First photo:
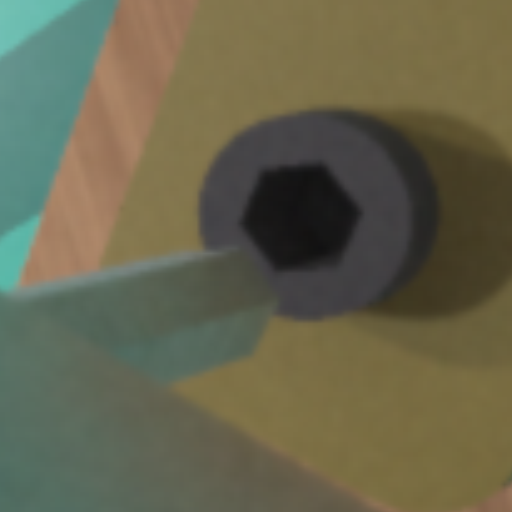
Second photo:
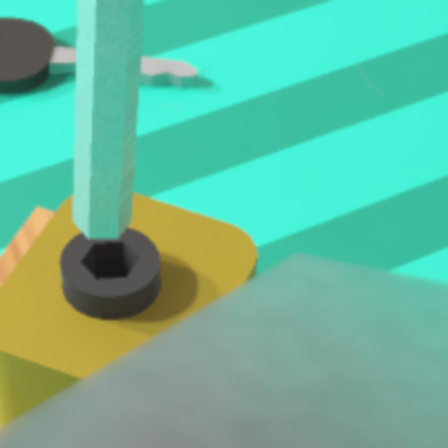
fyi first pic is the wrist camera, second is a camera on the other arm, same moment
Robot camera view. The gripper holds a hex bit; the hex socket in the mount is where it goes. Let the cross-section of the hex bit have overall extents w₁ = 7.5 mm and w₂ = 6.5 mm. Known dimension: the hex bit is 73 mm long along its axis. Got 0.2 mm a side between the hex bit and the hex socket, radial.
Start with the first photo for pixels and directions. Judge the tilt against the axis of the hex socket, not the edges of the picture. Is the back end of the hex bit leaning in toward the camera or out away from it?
toward
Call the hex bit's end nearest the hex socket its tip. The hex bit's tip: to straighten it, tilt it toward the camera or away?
Toward, by 5°.
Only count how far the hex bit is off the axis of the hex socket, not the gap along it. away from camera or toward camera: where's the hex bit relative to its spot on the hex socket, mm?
away from camera, 2 mm
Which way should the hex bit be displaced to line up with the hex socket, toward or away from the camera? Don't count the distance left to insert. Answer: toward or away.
toward
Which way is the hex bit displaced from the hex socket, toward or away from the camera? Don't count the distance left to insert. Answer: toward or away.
away
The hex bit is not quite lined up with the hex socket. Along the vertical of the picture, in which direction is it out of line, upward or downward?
Downward
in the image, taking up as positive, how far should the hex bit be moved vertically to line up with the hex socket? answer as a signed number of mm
+4 mm
